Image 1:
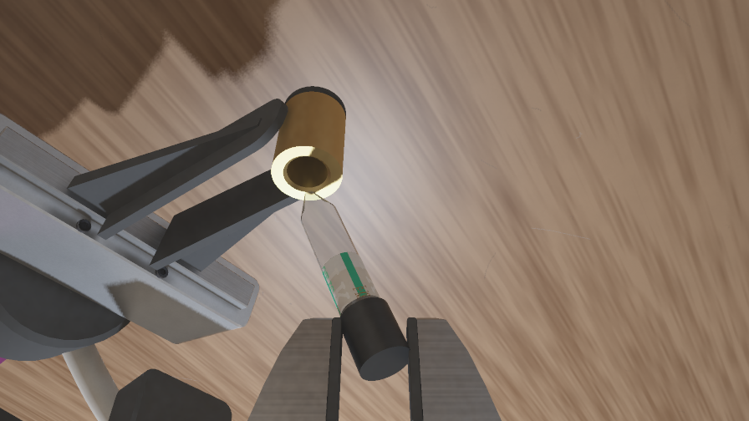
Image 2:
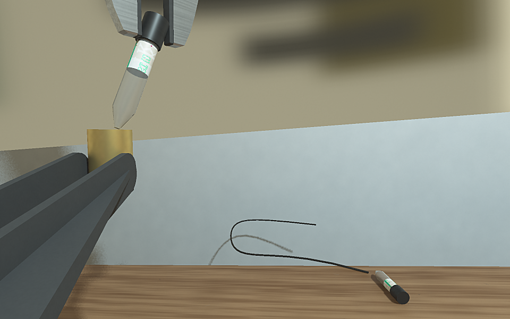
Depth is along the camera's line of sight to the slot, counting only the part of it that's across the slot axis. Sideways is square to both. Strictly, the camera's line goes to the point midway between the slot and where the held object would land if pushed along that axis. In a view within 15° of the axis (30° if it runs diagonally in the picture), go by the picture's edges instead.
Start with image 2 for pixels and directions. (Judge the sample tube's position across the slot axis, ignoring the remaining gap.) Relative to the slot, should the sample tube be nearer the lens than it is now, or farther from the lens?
Farther
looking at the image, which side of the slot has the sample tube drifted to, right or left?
right
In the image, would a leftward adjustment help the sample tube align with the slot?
Yes
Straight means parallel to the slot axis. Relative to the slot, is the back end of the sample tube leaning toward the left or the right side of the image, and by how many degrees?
Toward the right side, 20 degrees
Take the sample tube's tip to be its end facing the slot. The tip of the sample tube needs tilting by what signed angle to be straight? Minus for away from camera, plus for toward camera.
-8°
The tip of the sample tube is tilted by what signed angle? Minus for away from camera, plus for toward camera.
+8°
